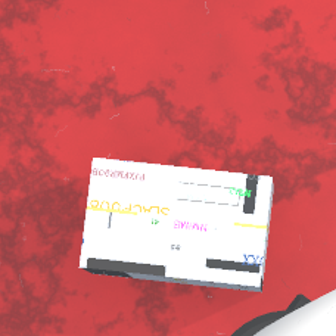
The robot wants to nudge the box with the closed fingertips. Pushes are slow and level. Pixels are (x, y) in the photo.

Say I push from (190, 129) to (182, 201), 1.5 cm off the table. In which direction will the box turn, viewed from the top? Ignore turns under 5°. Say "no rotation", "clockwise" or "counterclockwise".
no rotation

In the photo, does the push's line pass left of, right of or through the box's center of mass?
Through it

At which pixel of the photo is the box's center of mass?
(179, 226)

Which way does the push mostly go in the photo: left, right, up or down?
down
